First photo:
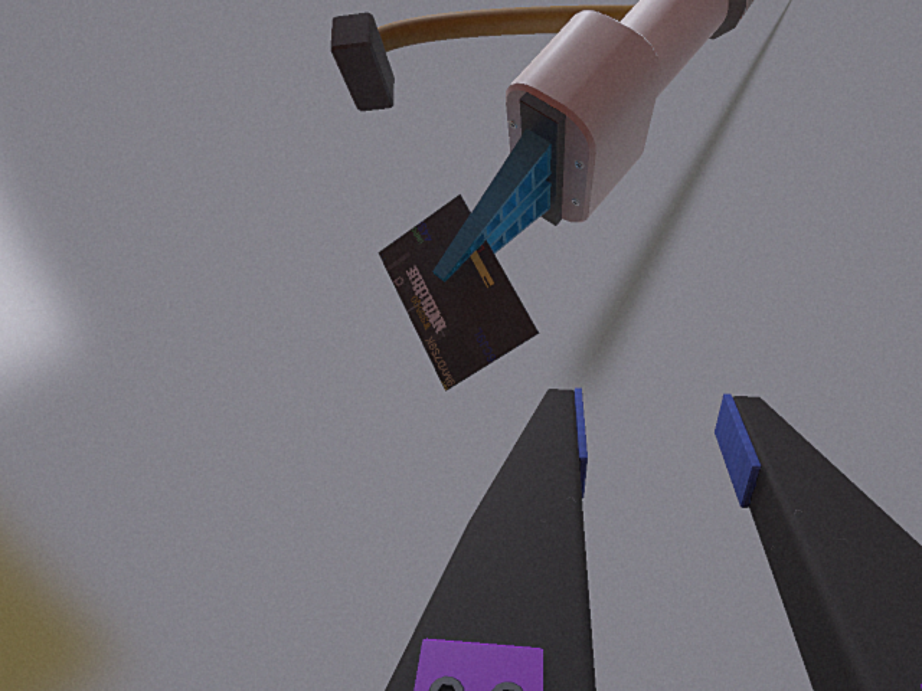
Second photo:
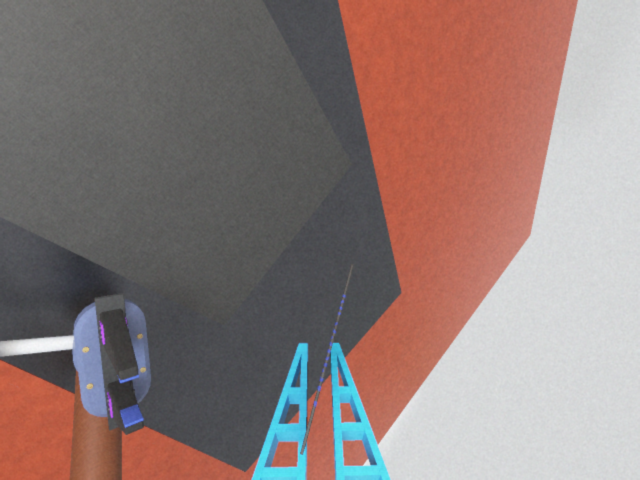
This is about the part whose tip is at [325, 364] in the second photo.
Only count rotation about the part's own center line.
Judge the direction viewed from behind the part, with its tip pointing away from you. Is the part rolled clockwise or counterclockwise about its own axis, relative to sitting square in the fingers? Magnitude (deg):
Clockwise, 17 deg
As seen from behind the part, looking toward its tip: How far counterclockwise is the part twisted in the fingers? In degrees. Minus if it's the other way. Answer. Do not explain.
-17
